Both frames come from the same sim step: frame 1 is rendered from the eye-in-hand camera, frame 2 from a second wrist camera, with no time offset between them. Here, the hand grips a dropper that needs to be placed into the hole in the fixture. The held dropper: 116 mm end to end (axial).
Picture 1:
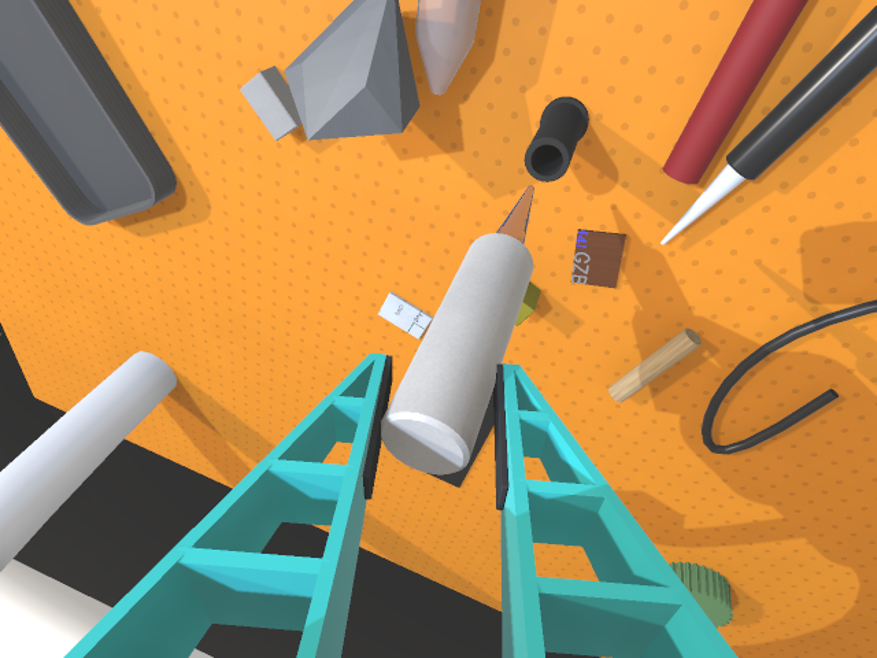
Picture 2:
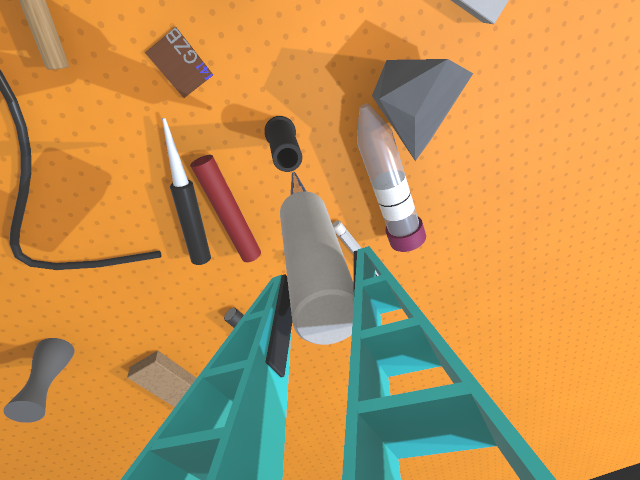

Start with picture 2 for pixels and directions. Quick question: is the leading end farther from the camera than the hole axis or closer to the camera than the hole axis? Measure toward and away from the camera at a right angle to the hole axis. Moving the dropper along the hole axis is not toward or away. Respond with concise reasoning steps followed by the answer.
Picture 2: leading end at [293, 174], hole at [287, 158]
Picture 1: leading end at [531, 188], hole at [546, 160]
Let g be the gap along the axis, d the offset away from picture 2's camera, and s the offset to the right in picture 2
s ≈ 1.0 mm
In picture 2 it looks 8.9 mm out along the axis: 0.37 g + 0.93 d - 0.01 s = 8.9
In picture 1 it looks 10.5 mm out along the axis: 0.37 g - 0.93 d - 0.02 s = 10.5
Solving: g = 26.3 mm, d = -0.9 mm
Answer: closer
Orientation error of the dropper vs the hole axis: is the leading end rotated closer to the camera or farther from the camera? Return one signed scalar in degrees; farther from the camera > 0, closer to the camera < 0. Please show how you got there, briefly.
If it were straight, the dropper would be seen about 24° from end-on
It's seen about 21° from end-on
Its rear end leans 24 - 21 = 3° closer to the camera, so its leading end points farther from the camera
Answer: 3
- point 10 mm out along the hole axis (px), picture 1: [542, 170]
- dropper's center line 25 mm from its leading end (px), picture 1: [516, 223]
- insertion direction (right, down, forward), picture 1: [0.32, -0.60, 0.74]
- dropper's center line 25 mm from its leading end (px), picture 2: [298, 192]
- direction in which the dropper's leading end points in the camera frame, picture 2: [-0.14, -0.50, 0.86]
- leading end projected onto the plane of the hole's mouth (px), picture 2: [288, 156]
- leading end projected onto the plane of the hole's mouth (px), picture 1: [543, 161]
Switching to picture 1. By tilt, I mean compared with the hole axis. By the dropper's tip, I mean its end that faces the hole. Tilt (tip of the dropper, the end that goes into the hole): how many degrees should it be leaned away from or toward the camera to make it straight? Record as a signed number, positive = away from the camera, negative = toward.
4°
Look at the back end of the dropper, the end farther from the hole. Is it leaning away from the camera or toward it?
Away
